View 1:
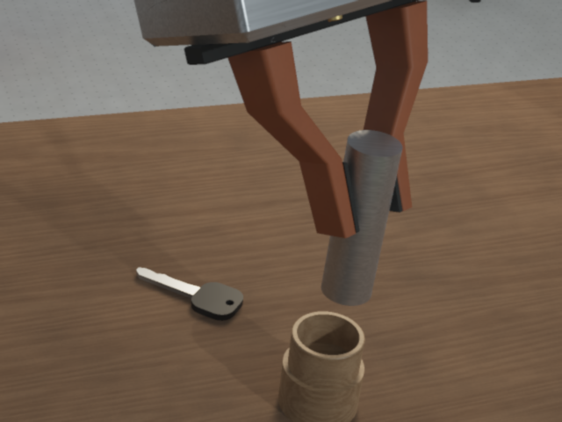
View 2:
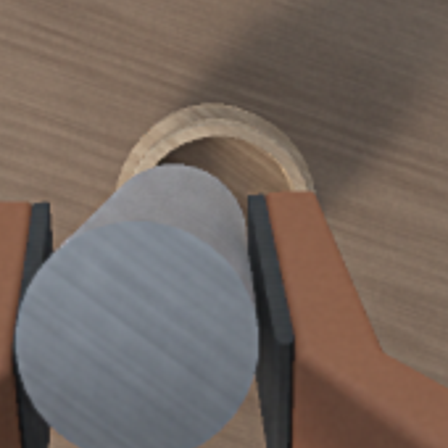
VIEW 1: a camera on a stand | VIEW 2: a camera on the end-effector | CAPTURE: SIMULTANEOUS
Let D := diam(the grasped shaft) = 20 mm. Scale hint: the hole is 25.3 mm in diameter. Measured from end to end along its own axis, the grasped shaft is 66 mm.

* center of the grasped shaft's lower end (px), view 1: (346, 290)
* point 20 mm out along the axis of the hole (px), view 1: (334, 294)
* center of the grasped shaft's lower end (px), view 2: (173, 237)
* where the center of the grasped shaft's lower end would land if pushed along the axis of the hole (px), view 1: (340, 327)
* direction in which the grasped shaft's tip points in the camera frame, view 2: [0.01, -0.04, 1.00]
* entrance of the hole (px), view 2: (218, 218)
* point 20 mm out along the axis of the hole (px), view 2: (222, 235)
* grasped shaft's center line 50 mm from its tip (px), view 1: (367, 180)

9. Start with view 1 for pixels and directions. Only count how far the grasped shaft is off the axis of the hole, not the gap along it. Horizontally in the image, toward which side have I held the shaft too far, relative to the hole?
The right.

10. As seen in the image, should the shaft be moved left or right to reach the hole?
Left
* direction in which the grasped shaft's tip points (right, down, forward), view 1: [-0.12, 0.85, 0.52]
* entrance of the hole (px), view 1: (328, 334)
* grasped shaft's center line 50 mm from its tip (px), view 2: (149, 306)
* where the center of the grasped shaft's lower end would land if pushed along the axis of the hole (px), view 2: (174, 220)

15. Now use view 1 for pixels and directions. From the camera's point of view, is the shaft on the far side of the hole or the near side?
The far side

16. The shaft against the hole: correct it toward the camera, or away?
toward the camera
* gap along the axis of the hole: 19.0 mm

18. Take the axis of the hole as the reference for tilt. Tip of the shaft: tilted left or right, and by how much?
Left by 2°

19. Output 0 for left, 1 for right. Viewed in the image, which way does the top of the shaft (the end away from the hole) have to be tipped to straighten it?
0

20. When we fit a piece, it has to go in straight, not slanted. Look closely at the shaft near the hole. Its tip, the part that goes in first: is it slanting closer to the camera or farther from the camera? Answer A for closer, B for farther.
A

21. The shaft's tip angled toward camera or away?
toward

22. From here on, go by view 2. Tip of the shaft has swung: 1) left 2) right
2

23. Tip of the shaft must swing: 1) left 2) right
1
